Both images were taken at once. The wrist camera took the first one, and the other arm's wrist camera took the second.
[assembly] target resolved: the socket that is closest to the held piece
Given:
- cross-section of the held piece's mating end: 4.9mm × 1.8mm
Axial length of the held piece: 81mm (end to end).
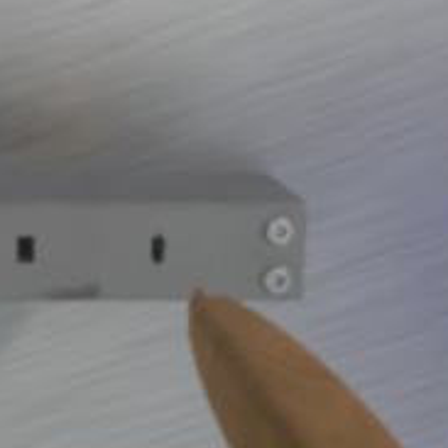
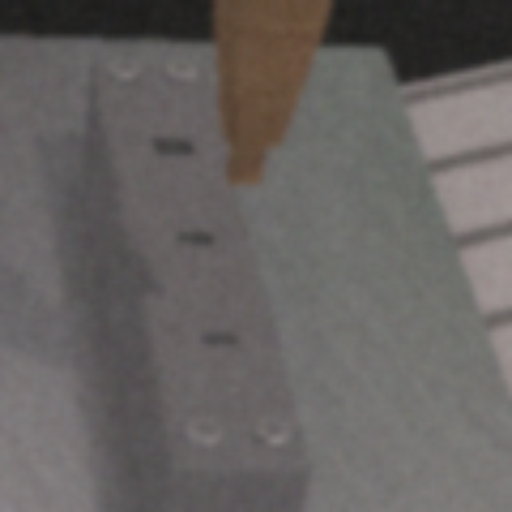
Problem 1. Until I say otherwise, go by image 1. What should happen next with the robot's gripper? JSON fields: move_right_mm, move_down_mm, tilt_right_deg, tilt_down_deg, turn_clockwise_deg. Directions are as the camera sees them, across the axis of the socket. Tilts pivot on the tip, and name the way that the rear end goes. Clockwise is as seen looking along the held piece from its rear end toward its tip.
{"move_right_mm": 0.0, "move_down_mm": 0.0, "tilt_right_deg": 0, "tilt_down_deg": 0, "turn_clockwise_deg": 0}
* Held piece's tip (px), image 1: [197, 301]
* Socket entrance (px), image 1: [158, 249]
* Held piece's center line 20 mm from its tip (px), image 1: [242, 360]
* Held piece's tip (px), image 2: [243, 181]
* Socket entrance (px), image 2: [219, 339]
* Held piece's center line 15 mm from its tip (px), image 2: [260, 66]
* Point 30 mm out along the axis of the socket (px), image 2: [251, 130]
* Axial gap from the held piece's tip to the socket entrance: 23 mm
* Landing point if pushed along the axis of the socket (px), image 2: [219, 339]
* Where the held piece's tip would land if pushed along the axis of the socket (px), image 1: [158, 249]
